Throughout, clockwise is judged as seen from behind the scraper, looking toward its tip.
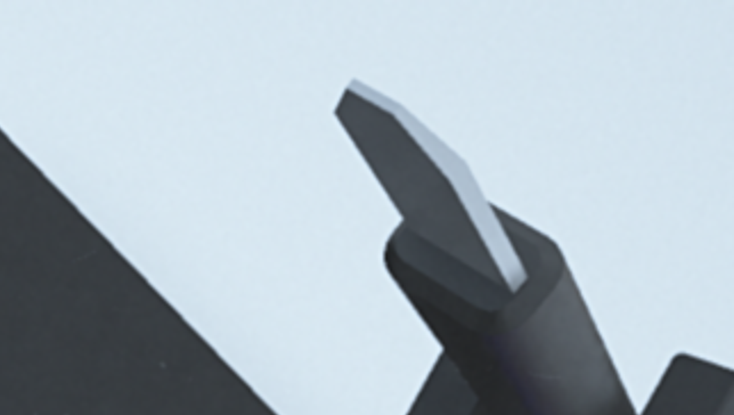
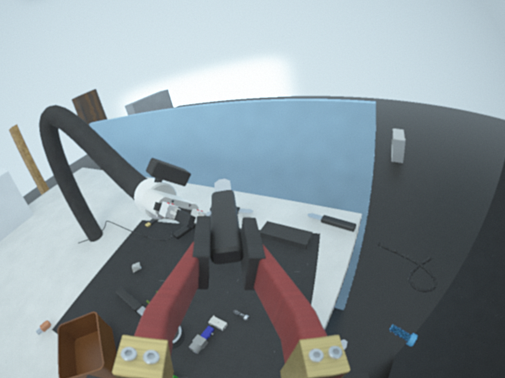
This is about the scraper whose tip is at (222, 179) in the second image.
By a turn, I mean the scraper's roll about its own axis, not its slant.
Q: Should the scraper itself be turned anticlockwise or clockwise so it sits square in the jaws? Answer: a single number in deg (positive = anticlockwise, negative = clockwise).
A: -12
